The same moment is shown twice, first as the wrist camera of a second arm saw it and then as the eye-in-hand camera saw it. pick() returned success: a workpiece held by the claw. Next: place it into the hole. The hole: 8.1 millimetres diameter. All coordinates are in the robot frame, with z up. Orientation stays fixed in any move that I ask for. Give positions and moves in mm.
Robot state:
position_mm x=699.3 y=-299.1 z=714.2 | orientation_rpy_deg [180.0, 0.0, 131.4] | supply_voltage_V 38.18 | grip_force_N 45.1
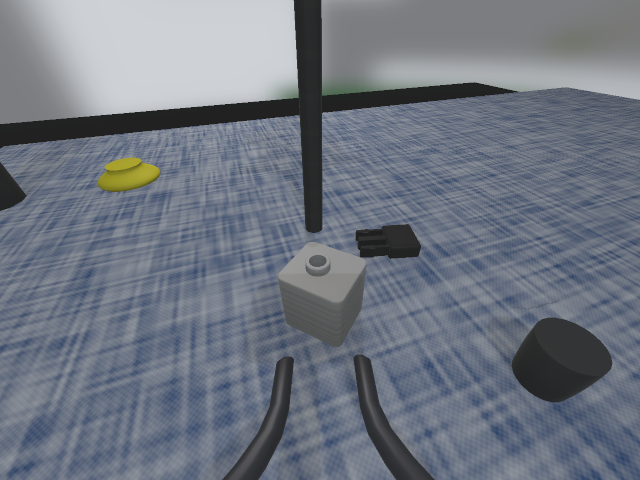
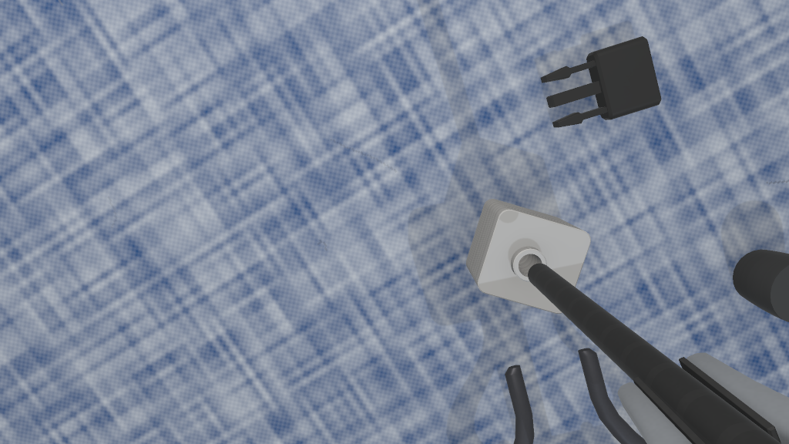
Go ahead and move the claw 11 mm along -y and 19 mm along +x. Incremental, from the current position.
x=19.0 y=-11.0 z=0.0
